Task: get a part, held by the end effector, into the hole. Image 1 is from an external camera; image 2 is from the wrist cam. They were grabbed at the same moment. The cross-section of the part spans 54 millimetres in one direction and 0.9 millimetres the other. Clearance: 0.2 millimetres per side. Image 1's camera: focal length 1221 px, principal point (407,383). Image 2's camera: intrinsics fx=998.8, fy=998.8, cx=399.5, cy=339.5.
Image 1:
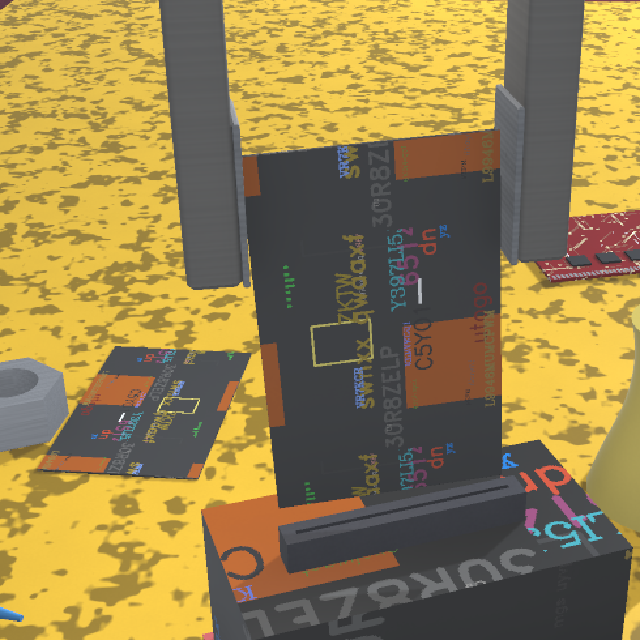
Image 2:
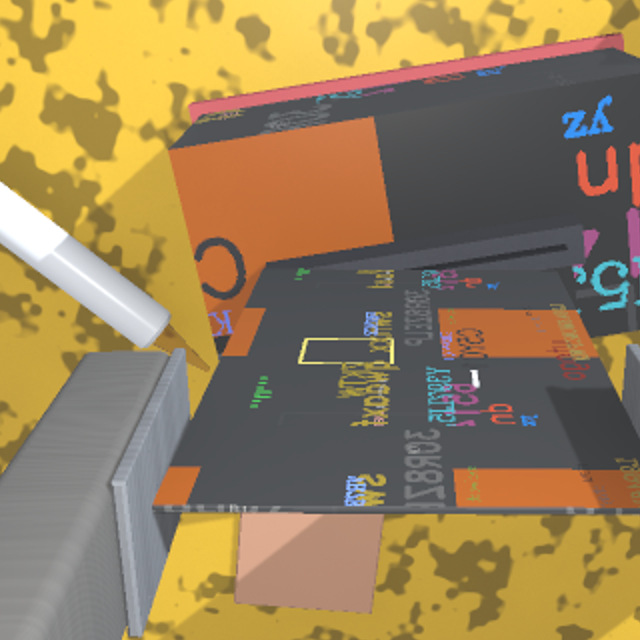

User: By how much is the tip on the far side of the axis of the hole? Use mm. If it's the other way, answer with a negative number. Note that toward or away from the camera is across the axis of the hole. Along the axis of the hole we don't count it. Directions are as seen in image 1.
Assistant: 0
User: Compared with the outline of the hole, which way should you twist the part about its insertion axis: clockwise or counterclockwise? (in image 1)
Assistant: Twist it counterclockwise.
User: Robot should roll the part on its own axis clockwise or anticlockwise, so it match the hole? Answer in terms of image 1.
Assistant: anticlockwise
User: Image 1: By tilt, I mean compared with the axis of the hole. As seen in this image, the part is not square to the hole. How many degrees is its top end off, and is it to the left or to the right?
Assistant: 3 degrees, to the left
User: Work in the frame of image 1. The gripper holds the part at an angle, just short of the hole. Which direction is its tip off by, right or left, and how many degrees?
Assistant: Right, 3 degrees
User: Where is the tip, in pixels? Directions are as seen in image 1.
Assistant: (391,491)
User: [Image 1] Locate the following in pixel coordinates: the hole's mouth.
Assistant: (405,508)
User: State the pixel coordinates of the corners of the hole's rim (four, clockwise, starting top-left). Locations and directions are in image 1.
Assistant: (299,530), (503,485), (505,488), (300,533)
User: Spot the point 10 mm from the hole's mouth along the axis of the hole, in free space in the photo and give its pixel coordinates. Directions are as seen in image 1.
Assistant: (405,474)
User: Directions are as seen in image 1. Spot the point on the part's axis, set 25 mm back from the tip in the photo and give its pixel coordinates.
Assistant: (386,400)
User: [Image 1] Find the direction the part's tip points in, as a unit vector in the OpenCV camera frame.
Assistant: [0.04, 0.87, 0.50]
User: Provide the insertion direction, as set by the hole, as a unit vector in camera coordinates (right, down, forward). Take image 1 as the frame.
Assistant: [0.00, 0.87, 0.50]
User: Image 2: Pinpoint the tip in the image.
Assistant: (409,271)
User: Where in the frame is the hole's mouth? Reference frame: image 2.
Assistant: (424,269)
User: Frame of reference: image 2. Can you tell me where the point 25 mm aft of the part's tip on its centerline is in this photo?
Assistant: (410,316)
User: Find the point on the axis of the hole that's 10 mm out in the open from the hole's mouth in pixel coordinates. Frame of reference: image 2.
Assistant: (428,286)
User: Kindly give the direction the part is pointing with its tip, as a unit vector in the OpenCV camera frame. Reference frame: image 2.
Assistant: [0.01, -0.35, 0.94]
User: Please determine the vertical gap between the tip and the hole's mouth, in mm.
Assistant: 5
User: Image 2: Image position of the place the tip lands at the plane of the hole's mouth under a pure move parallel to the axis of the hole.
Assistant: (408,264)
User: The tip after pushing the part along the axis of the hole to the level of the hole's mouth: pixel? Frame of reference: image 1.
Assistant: (391,507)
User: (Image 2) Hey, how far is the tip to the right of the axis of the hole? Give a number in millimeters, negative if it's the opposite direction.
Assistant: -3
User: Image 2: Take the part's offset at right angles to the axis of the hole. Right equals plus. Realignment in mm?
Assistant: 3 mm
